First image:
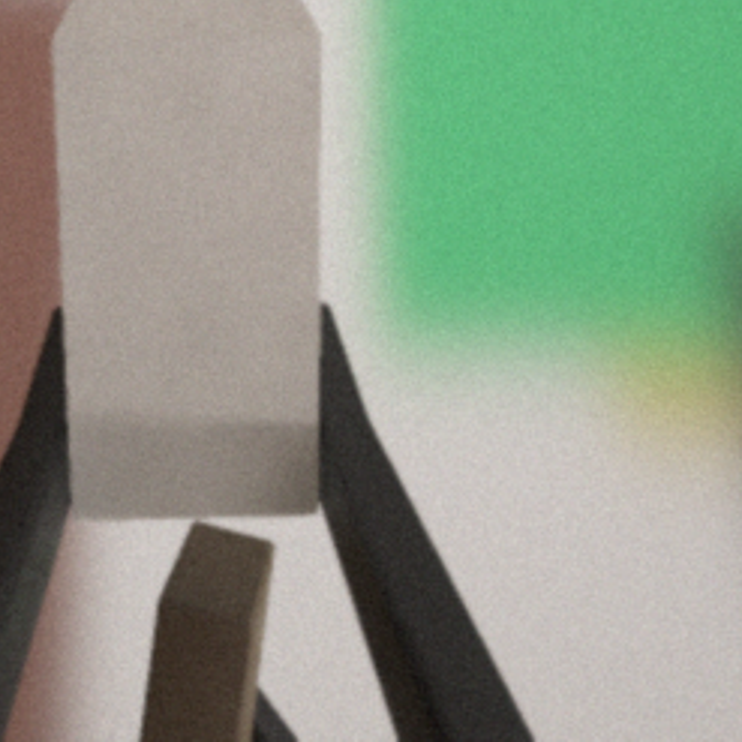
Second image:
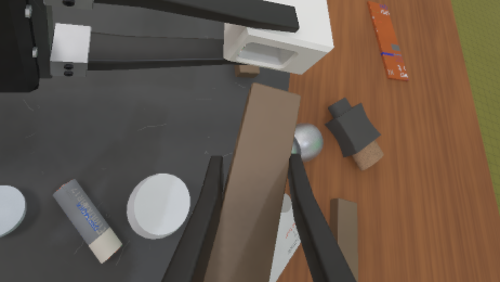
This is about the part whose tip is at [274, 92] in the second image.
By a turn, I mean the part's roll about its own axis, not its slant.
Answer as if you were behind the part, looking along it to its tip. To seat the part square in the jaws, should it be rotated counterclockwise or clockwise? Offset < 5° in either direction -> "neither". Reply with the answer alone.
Counterclockwise
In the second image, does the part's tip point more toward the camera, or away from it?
Away
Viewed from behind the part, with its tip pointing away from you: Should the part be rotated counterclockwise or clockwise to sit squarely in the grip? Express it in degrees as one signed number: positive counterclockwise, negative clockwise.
10
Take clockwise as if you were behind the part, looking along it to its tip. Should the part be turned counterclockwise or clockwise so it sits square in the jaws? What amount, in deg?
Counterclockwise, 10°
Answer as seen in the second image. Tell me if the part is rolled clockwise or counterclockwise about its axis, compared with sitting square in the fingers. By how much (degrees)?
Clockwise, 10°
